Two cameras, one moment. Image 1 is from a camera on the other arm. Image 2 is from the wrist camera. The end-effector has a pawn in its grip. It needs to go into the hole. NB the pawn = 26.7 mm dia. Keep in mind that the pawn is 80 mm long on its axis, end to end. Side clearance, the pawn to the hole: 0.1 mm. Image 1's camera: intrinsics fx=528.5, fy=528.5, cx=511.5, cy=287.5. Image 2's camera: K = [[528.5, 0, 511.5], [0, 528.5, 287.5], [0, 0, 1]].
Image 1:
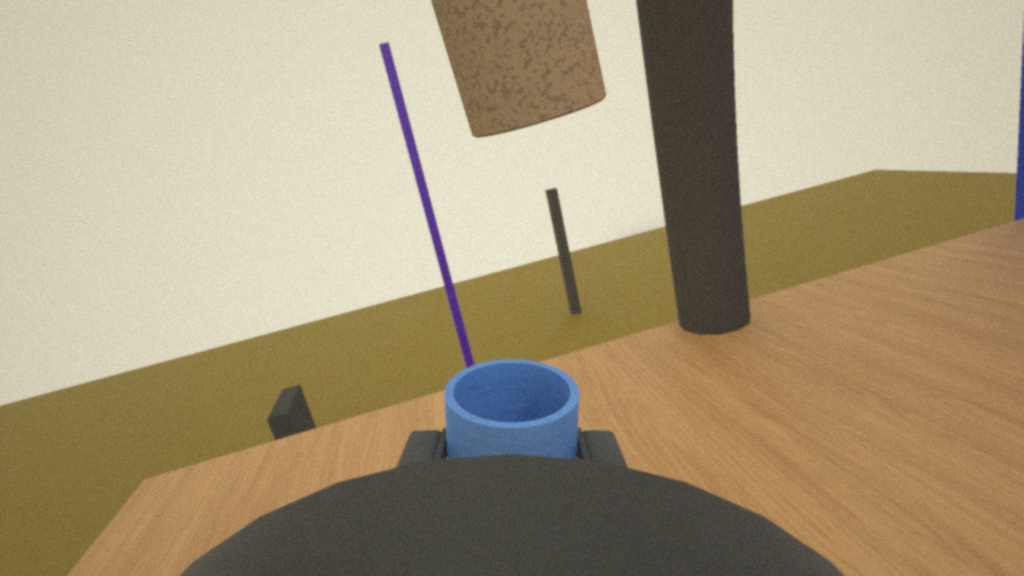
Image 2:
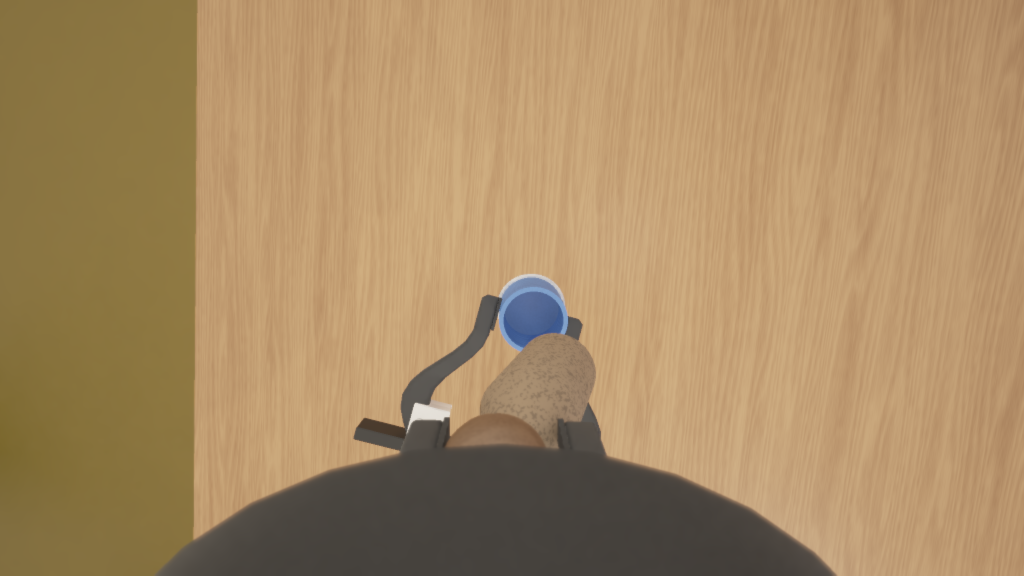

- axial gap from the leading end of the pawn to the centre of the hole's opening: 59.6 mm
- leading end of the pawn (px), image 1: [538, 117]
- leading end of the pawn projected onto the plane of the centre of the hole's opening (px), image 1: [534, 390]
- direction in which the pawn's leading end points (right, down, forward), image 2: [0.27, -0.16, 0.95]
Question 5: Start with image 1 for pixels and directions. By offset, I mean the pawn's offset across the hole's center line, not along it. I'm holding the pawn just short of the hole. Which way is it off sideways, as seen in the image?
Right.
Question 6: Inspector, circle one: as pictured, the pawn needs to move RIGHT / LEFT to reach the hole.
Left
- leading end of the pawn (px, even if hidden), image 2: [556, 371]
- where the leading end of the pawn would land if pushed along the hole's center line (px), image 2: [544, 324]
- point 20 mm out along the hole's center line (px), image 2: [535, 333]
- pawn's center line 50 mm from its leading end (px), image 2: [517, 434]
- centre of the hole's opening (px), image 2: [533, 320]
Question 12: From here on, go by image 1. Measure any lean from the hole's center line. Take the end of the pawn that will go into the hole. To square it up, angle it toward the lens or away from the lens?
Toward the lens
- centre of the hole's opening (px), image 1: [511, 389]
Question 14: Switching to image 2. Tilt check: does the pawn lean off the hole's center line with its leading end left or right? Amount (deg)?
right, 16°
